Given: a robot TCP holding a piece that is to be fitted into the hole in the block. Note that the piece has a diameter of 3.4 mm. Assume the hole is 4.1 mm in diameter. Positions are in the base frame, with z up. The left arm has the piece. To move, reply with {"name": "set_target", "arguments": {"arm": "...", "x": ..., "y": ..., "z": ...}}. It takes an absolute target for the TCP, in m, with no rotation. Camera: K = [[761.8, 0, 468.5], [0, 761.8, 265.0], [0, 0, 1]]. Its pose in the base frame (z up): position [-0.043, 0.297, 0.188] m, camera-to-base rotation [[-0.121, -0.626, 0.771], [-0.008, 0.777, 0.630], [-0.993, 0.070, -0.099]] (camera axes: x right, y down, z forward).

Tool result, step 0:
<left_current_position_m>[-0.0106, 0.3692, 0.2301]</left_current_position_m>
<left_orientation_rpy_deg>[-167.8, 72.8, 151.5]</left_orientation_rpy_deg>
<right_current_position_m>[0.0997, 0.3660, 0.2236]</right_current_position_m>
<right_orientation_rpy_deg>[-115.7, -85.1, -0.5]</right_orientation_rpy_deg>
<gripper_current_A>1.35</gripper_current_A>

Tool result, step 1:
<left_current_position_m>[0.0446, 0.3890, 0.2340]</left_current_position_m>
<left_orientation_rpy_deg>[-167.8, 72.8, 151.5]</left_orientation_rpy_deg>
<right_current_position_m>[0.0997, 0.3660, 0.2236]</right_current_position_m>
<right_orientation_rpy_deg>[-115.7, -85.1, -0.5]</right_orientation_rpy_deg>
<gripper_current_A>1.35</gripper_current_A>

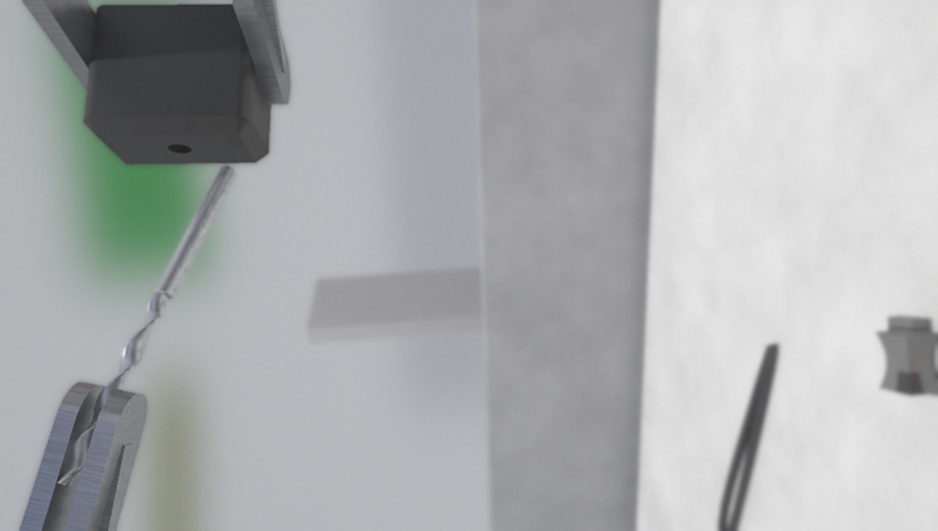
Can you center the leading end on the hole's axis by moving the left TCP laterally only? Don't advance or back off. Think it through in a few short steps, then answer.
Now at [0.0446, 0.3890, 0.2340]
Move by [-0.0009, -0.0023, 0.0084]
x: 0.0446 - 0.0009 = 0.0437
y: 0.3890 - 0.0023 = 0.3867
z: 0.2340 + 0.0084 = 0.2424
Final answer: {"name": "set_target", "arguments": {"arm": "left", "x": 0.0437, "y": 0.3867, "z": 0.2424}}

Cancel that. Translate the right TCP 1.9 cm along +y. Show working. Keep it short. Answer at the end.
Now at [0.0997, 0.3660, 0.2236]
Move by [0.0000, 0.0190, 0.0000]
x: 0.0997 + 0.0000 = 0.0997
y: 0.3660 + 0.0190 = 0.3850
z: 0.2236 + 0.0000 = 0.2236
Final answer: {"name": "set_target", "arguments": {"arm": "right", "x": 0.0997, "y": 0.3850, "z": 0.2236}}

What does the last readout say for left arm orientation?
[-167.8, 72.8, 151.5]

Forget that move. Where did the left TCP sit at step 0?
[-0.0106, 0.3692, 0.2301]
